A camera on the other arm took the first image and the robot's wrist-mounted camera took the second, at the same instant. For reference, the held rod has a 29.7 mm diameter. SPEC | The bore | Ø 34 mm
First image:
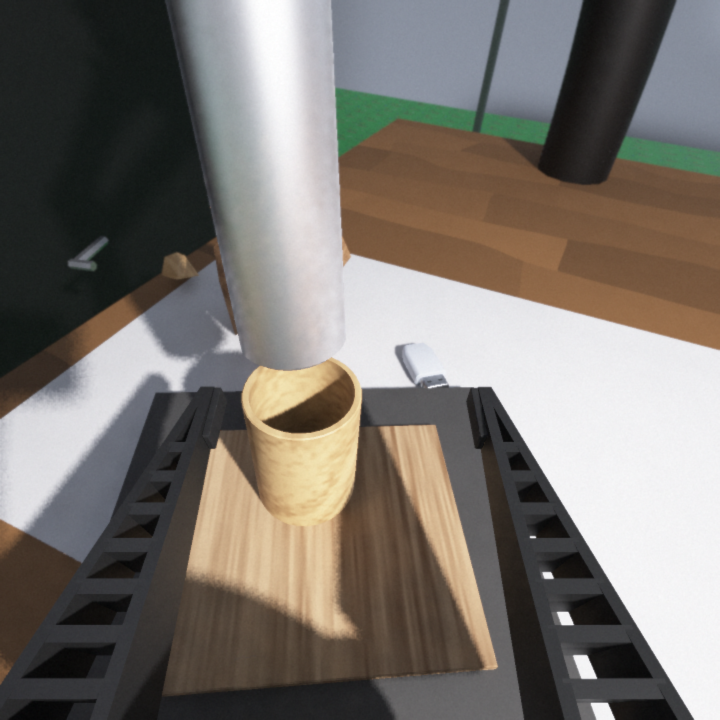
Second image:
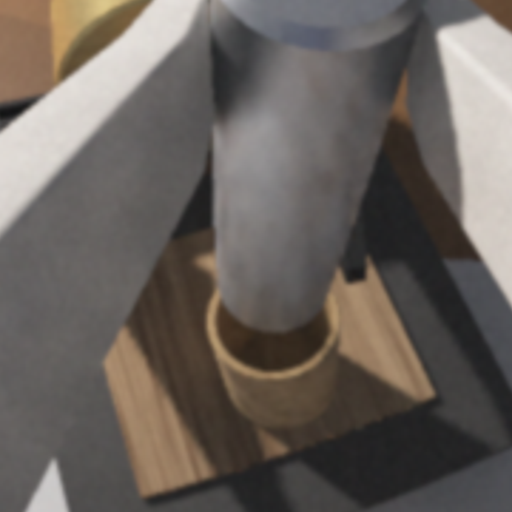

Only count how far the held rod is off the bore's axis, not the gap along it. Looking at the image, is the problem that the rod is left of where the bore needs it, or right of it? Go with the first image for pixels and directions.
It's left of it.

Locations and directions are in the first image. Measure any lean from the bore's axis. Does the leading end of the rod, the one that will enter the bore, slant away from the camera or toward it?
toward

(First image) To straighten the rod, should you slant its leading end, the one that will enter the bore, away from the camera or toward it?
away

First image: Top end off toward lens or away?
away

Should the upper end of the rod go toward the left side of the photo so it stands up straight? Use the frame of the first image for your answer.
No

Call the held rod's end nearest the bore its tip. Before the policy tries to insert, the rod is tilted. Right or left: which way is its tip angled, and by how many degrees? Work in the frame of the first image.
Right, 3 degrees

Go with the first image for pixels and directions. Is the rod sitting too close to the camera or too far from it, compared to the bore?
Too close

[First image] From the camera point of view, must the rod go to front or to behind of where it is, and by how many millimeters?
To behind, 1 mm

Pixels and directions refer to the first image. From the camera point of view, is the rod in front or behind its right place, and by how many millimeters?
In front, 1 mm
